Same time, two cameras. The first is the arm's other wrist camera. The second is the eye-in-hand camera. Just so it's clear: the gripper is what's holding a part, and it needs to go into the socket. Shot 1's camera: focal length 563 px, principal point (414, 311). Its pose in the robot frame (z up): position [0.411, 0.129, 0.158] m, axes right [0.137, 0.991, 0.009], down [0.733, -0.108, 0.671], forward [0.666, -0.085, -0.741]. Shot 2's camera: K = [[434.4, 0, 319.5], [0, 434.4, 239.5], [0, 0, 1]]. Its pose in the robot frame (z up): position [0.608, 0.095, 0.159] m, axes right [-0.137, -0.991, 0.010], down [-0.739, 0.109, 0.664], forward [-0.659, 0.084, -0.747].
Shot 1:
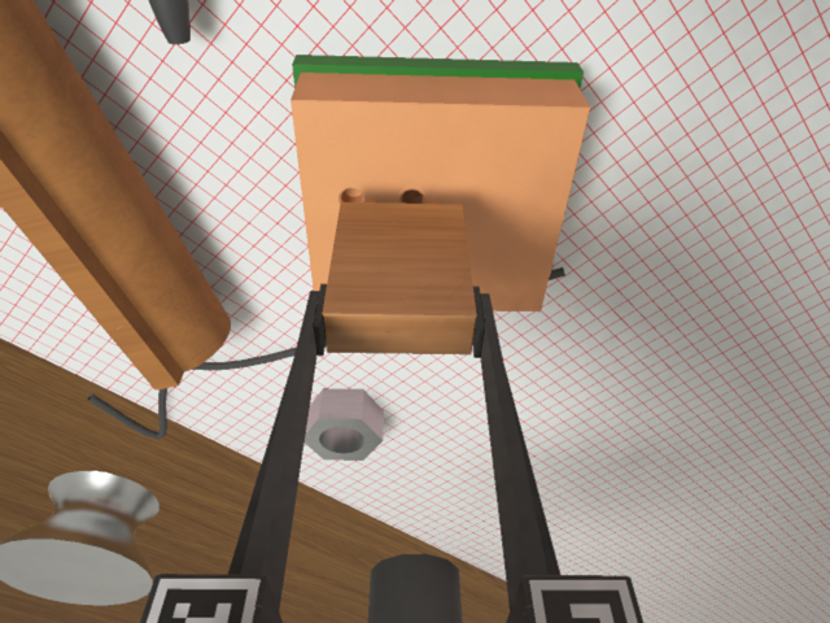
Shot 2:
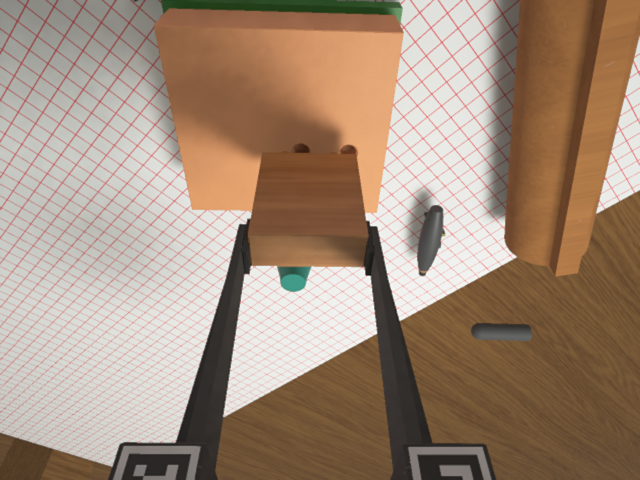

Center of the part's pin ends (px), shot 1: (401, 208)
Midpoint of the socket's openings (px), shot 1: (381, 199)
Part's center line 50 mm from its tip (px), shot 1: (399, 309)
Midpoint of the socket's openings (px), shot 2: (324, 152)
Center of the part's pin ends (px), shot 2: (309, 158)
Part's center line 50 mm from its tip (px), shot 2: (308, 232)
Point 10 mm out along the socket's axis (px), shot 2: (325, 164)
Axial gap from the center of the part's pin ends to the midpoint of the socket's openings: 5 mm
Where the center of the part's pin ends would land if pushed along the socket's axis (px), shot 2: (309, 152)
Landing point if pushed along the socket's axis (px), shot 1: (401, 200)
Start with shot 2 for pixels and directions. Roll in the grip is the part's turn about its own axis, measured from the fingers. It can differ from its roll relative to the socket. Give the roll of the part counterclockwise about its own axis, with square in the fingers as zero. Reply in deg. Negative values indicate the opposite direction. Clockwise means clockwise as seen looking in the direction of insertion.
0
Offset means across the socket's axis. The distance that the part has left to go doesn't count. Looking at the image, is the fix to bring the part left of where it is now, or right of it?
The fix is to bring it right.
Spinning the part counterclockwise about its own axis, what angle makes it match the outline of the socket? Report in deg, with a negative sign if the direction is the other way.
0
